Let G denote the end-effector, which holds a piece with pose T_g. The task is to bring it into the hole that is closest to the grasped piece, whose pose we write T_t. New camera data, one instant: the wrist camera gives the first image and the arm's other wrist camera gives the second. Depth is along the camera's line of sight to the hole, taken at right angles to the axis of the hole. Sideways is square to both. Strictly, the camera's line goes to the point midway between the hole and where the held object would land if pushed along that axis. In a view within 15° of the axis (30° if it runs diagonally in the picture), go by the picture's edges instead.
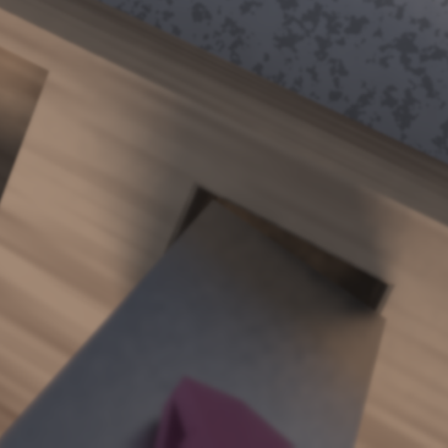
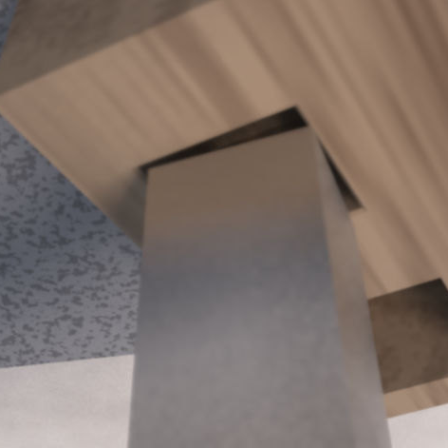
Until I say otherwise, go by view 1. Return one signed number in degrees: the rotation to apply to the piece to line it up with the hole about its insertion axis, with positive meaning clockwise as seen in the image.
-8
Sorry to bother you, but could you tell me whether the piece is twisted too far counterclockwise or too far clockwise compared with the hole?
Clockwise
